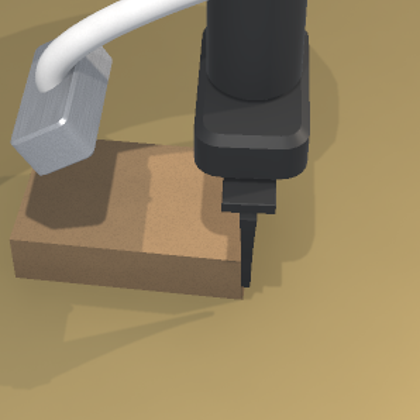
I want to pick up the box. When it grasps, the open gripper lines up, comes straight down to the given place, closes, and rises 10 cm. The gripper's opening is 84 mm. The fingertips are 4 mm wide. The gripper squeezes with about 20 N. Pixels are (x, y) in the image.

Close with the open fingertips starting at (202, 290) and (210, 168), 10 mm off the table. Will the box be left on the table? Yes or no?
No
